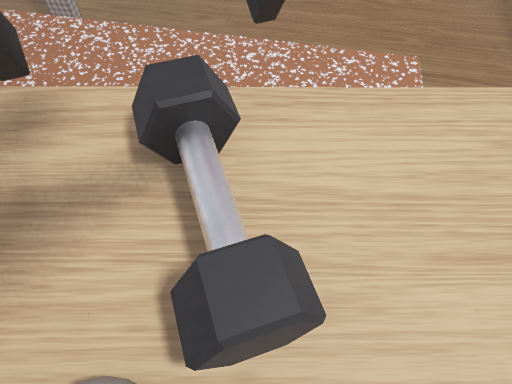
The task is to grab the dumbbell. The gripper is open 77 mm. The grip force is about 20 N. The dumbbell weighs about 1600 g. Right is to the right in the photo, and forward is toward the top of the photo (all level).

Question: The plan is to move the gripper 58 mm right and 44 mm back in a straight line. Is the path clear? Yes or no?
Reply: Yes
